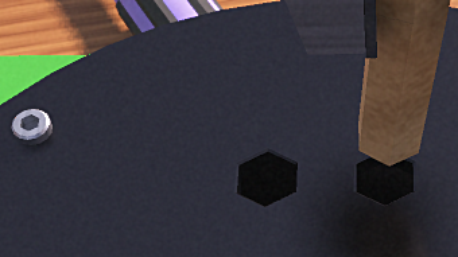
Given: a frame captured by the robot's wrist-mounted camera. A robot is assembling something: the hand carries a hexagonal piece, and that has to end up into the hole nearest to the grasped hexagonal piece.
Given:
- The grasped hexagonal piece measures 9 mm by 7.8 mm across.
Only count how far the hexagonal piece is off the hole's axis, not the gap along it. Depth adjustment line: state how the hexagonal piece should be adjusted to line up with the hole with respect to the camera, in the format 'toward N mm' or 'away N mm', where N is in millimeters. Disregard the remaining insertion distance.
away 2.7 mm
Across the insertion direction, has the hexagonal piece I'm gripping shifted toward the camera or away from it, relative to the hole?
It has shifted toward the camera.
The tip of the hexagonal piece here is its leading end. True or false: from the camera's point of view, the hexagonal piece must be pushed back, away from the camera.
True
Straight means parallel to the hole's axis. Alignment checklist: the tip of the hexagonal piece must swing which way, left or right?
right
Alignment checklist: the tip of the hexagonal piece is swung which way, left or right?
left
